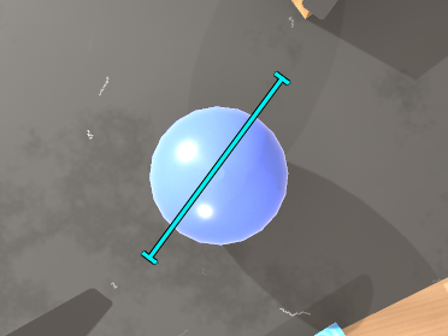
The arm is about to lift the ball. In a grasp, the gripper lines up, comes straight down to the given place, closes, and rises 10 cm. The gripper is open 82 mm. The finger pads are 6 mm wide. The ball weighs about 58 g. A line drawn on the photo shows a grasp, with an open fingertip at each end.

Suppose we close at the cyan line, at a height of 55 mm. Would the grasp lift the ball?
No
